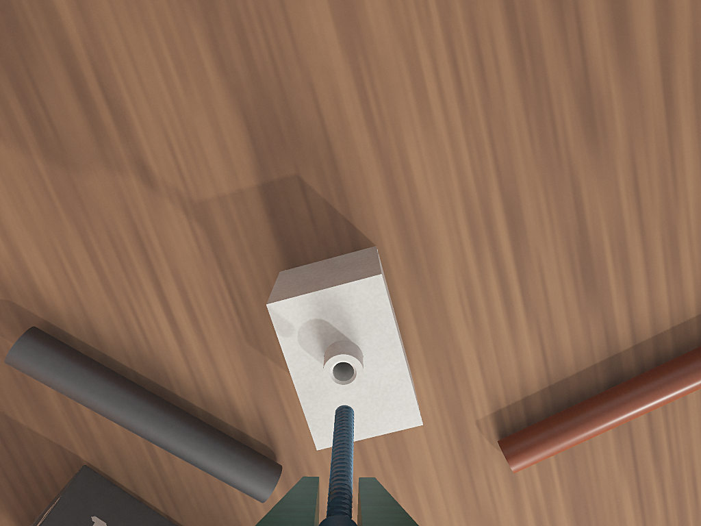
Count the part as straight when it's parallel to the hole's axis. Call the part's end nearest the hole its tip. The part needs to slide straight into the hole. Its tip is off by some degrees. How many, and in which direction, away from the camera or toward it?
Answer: 2 degrees, toward the camera.
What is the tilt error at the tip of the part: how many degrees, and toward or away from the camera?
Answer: 2° toward the camera
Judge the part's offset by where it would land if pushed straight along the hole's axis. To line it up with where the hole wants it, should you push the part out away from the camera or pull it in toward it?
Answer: Pull in
